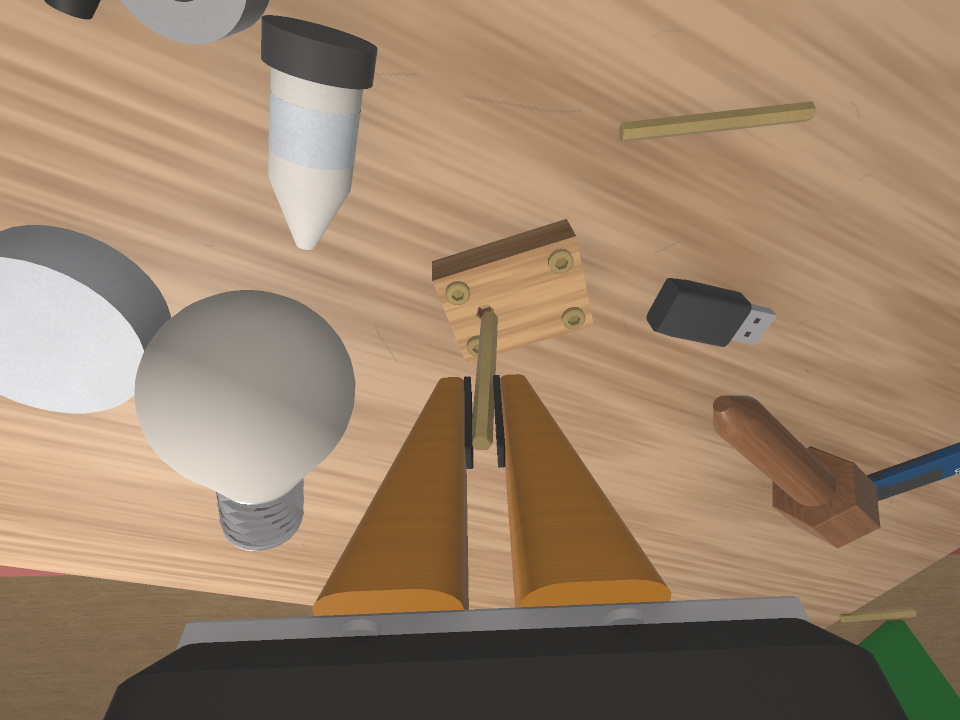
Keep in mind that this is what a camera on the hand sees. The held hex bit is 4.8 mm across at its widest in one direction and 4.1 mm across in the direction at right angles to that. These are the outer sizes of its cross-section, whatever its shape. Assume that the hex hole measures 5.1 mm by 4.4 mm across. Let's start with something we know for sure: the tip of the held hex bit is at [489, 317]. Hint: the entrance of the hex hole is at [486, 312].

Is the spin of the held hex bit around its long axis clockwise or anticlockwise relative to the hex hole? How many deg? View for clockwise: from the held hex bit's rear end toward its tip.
15 deg clockwise
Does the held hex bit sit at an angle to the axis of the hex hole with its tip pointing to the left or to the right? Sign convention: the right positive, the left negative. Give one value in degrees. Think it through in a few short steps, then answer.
Tip at [489, 317]
30 mm back along its center line: [485, 386]
If it were straight, that would be at [501, 385]
The difference has a component of 16.6 px to the left
At about 4.2 px/mm, that's 16.6 / 4.2 = 4.0 mm
Its rear end leans asin(4.0 / 30) = 8° that way, so its tip points to the right
=> 8
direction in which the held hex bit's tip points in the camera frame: [0.05, -0.62, 0.79]
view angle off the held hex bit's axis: 33 deg
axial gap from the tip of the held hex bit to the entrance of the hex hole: 2.5 mm
